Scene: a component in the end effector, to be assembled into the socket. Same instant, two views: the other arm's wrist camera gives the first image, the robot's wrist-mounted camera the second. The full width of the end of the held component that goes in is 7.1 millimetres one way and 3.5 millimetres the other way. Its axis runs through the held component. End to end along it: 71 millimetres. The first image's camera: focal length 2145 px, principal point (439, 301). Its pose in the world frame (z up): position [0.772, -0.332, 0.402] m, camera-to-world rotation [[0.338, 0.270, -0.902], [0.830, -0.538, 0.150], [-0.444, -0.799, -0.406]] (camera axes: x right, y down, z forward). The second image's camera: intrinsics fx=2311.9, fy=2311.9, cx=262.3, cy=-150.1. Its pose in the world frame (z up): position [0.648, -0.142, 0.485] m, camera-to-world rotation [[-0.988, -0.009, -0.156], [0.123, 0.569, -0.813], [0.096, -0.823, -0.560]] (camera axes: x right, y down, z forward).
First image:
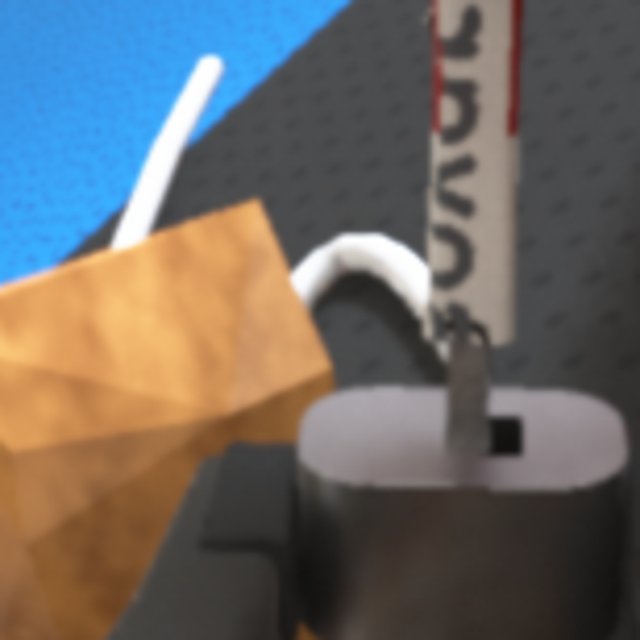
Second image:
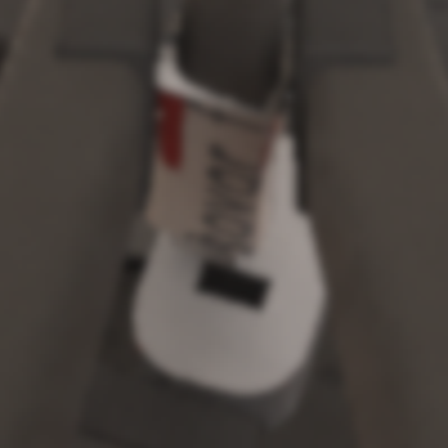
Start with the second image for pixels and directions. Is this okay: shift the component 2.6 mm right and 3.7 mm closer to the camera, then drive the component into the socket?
Yes. It's already straight, so go ahead.
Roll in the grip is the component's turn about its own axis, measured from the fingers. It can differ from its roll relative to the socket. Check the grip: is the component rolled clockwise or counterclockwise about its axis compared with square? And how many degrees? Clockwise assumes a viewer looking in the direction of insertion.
Clockwise, 17°
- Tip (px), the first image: (466, 434)
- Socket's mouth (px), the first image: (501, 435)
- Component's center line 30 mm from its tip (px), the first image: (477, 80)
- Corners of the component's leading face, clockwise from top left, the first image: (447, 415), (488, 417), (487, 454), (444, 452)
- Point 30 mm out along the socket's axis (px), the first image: (509, 93)
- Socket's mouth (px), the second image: (233, 285)
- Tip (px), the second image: (208, 243)
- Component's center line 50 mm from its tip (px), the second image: (229, 50)
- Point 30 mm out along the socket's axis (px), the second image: (237, 178)
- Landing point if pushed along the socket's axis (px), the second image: (208, 249)
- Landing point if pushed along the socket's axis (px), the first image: (466, 454)
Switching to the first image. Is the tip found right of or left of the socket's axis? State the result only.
Left
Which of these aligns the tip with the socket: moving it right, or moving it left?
Right
